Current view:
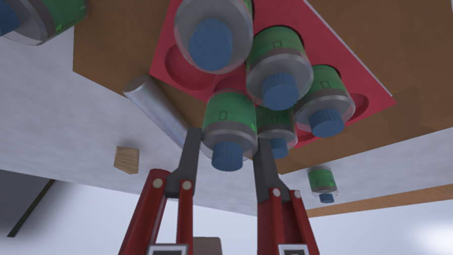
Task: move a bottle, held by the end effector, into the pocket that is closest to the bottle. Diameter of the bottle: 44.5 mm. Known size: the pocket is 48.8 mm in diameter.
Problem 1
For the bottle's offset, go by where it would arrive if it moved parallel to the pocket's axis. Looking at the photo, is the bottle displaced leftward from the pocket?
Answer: Yes
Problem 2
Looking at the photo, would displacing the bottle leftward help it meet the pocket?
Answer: No
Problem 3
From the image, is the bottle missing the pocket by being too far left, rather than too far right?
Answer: Yes
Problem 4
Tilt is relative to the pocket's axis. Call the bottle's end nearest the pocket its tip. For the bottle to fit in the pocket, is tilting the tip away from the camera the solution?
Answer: No
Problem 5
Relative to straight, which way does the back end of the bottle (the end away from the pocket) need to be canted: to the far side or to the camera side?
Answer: Far side
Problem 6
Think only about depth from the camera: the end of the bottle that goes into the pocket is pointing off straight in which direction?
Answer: Away from the camera
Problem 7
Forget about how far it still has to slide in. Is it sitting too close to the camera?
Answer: Yes
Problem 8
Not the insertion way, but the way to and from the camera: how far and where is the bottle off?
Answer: 6.0 mm too close to the camera
